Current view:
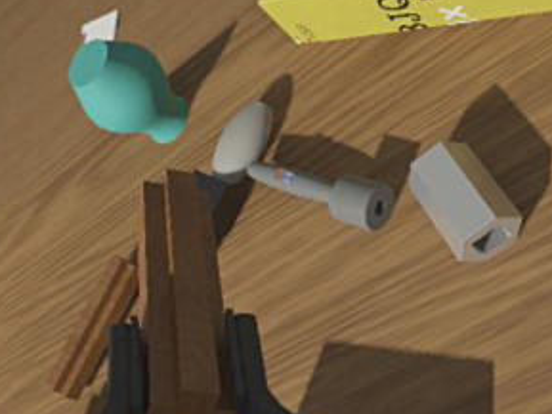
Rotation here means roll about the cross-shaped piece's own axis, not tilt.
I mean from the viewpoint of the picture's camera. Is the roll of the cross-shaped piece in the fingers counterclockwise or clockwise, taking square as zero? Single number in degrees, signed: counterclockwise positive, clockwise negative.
-16
